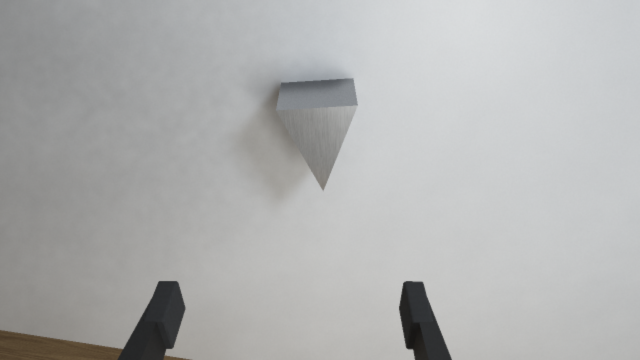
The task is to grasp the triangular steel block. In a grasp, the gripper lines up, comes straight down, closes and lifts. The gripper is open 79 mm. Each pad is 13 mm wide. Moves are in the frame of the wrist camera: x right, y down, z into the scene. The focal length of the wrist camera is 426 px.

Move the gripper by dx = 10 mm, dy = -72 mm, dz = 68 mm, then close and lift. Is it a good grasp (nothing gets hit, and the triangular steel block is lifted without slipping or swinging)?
Yes
